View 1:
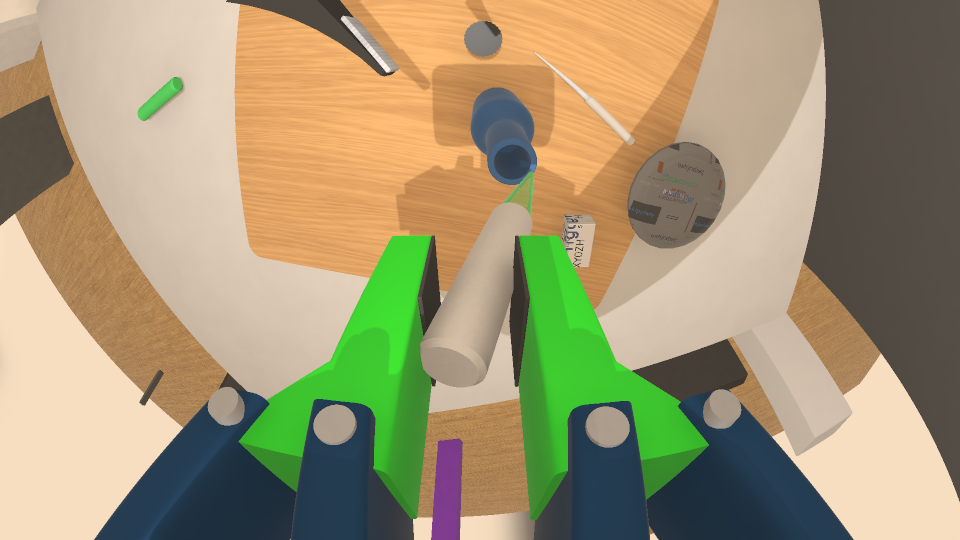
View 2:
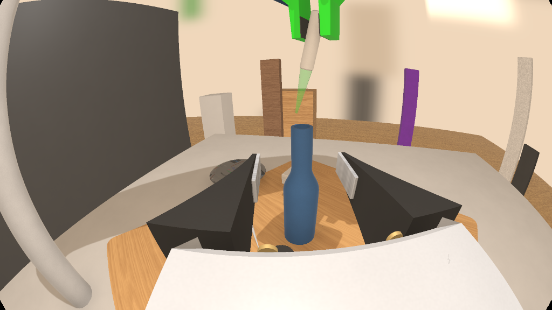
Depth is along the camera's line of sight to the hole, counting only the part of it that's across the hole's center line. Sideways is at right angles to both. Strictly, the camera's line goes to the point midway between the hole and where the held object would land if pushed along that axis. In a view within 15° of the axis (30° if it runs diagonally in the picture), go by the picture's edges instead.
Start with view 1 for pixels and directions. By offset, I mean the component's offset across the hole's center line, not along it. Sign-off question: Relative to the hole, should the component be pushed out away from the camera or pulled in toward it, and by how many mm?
In toward the camera, 3.0 mm

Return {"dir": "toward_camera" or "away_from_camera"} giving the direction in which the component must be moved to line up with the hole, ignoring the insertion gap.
{"dir": "toward_camera"}

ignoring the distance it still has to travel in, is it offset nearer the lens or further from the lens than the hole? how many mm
further from the lens, 3.0 mm

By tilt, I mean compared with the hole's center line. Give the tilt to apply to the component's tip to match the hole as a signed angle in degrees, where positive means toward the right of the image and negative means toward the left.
-14°

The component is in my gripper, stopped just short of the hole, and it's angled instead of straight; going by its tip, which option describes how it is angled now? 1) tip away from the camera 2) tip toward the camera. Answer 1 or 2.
1

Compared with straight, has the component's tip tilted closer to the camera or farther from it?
Farther from the camera.

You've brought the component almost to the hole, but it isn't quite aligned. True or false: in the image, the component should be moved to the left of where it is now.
True

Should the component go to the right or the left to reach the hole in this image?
The left
